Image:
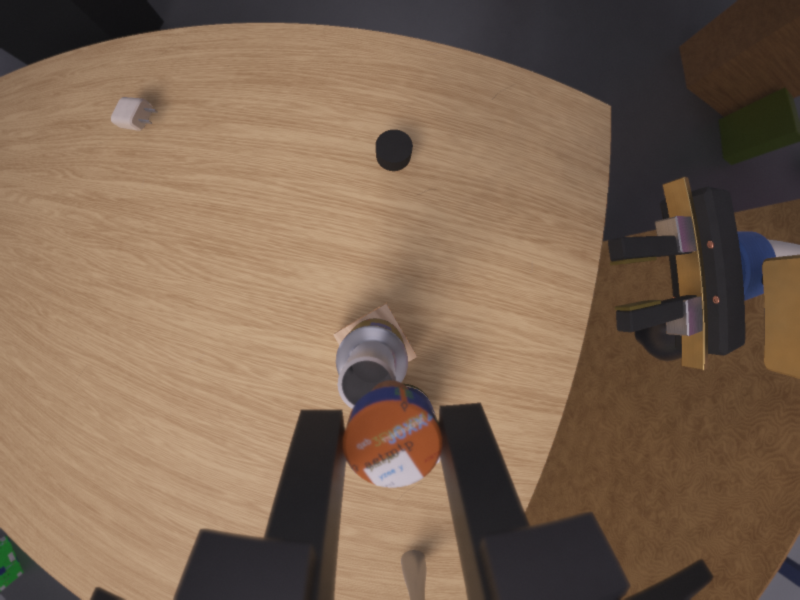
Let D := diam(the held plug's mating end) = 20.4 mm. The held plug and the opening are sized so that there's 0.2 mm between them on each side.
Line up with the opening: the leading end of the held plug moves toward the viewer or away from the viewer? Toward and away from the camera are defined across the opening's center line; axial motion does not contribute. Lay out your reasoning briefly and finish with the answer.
Tip at (390, 401), opening at (367, 385)
Gap along the axis ≈ 2.1 mm
Pushed straight in, it lands at (390, 399)
Its miss has a component of 12.3 px away from the viewer
Scale that way ≈ 2.33 px/mm
Offset = 12.3 / 2.33 = 5.3 mm
Answer: toward
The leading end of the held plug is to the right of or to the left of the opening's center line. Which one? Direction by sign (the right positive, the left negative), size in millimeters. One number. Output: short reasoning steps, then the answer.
Tip at (390, 401), opening at (367, 385)
Gap along the axis ≈ 2.1 mm
Pushed straight in, it lands at (390, 399)
Its miss has a component of 24.5 px to the right
Scale that way ≈ 2.46 px/mm
Offset = 24.5 / 2.46 = 10.0 mm
Answer: +10.0
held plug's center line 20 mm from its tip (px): (391, 418)
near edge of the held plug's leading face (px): (392, 380)
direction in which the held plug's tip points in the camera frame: [-0.04, -0.03, 1.00]
